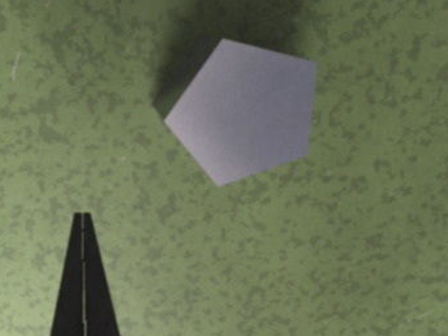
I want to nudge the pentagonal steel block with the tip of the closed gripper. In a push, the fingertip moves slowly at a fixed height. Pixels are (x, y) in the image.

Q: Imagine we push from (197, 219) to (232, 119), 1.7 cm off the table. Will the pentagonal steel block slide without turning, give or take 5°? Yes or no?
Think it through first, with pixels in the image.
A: In the image, it goes mostly up.
The center of mass is at (231, 106). Projected to the push's height, it's at (237, 109).
The push's line passes through the center of mass.
Pushing up, through the center of mass, slides it with almost no turn.
Answer: Yes
